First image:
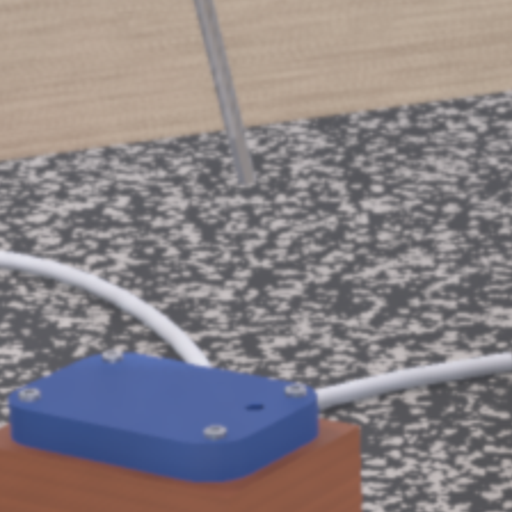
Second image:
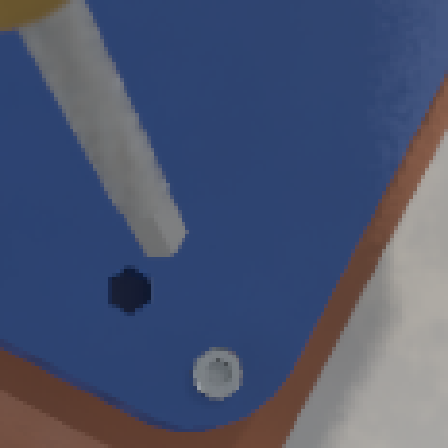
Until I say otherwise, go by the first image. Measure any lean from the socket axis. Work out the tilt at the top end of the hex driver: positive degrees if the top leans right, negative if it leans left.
-9.7°

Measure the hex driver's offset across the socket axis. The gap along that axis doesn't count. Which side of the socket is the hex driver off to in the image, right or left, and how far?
Right, 0.7 mm

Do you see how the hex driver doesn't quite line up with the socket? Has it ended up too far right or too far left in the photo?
It's ended up too far right.

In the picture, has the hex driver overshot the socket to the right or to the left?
It has overshot to the right.

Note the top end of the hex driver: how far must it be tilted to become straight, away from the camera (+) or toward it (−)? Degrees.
12.6°

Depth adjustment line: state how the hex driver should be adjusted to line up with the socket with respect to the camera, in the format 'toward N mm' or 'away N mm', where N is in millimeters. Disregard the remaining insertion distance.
away 2.5 mm

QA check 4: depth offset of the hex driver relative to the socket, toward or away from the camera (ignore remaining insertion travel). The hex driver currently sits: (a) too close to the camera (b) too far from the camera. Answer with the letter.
a

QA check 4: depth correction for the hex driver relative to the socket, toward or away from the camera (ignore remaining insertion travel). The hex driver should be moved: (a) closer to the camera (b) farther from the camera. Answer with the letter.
b
